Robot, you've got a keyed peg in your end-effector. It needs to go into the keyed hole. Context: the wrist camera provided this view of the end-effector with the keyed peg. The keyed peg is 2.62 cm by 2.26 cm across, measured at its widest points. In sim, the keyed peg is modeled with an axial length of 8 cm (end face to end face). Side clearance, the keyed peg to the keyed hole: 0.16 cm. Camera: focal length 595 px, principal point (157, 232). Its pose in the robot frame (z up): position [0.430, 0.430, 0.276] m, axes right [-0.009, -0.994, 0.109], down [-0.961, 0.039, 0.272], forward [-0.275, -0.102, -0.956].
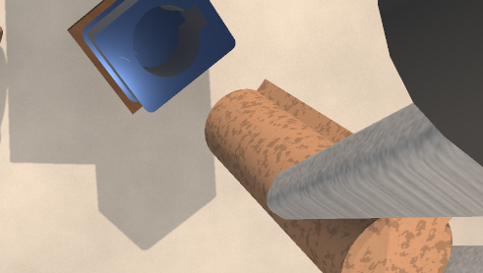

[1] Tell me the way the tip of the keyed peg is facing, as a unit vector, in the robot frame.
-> [0.22, 0.14, -0.97]
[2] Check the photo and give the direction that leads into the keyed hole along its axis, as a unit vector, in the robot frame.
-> [0.09, 0.07, -0.99]
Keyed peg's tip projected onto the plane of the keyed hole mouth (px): (192, 96)
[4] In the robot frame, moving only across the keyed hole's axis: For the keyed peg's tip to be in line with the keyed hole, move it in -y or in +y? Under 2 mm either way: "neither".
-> +y
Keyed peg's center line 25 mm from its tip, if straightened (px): (269, 144)
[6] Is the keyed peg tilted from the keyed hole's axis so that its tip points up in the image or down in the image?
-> Up
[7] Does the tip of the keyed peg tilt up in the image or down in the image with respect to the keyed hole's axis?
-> Up
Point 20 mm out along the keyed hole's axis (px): (178, 45)
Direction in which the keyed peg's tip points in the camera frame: [-0.25, -0.47, 0.85]
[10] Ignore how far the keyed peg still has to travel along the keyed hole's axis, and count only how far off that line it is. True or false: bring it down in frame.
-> False
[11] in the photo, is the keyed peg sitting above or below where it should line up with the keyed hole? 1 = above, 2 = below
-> 2
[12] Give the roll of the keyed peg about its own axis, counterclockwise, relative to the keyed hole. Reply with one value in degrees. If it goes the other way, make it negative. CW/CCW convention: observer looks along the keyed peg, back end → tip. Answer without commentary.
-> 19.3
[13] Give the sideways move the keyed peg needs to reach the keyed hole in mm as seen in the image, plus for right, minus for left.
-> -10.3 mm
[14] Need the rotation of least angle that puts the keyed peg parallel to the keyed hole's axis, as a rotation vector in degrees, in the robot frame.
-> [-4, 7, 0]
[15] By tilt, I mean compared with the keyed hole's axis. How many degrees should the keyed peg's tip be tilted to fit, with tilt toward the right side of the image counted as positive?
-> 4.2°
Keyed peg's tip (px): (239, 125)
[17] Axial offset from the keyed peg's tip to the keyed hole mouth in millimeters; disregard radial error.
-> Unclear from nearly end-on: probably 48 to 72 mm. A side view would help.
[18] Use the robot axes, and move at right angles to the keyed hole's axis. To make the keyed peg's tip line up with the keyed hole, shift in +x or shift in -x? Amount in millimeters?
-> 20.1 mm +x
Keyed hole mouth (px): (166, 41)
